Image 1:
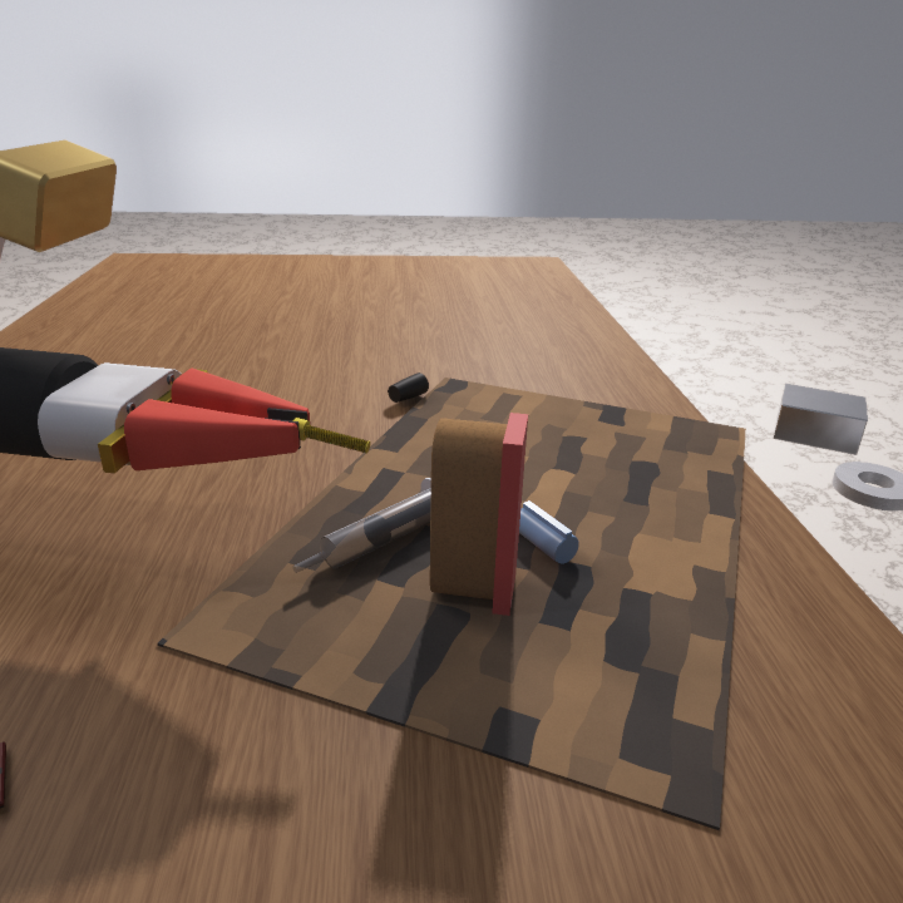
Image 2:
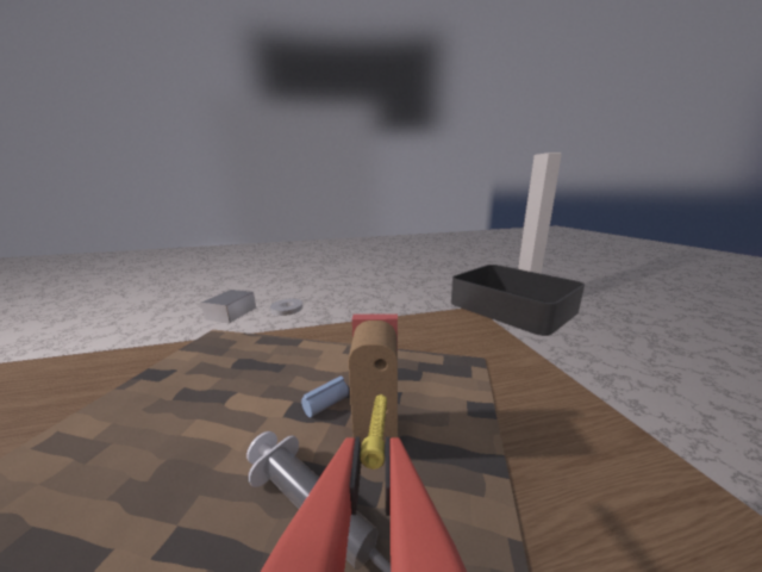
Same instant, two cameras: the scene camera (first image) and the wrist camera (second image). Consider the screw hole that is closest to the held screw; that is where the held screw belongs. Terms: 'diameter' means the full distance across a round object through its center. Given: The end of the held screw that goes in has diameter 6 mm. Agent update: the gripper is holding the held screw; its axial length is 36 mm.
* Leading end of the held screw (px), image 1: (368, 447)
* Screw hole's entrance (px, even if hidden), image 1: (435, 455)
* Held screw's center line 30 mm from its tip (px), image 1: (305, 430)
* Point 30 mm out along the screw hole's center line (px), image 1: (369, 448)
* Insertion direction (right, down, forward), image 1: [0.99, 0.10, -0.13]
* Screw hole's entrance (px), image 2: (380, 365)
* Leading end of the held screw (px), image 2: (381, 400)
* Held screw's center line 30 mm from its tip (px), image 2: (373, 447)
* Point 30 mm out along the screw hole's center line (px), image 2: (378, 402)
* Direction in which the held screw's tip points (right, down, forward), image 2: [0.09, -0.19, 0.98]
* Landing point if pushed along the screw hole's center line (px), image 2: (382, 363)
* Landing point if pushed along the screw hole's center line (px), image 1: (435, 454)
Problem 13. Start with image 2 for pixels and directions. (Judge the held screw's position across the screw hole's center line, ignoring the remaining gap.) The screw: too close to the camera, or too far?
Too close
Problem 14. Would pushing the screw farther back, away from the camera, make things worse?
No
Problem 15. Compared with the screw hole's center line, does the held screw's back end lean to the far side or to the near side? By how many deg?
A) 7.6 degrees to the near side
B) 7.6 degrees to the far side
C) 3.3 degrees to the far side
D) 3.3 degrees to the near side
A
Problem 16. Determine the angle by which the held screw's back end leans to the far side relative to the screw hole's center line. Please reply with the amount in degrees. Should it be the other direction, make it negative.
-7.6
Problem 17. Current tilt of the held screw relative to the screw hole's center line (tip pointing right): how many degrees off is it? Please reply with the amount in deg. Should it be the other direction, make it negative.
4.1
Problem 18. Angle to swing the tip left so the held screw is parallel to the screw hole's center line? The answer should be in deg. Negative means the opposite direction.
4.1
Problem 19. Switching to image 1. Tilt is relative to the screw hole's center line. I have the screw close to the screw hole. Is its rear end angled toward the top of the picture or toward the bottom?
Top
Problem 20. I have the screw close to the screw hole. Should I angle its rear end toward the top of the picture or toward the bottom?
Bottom
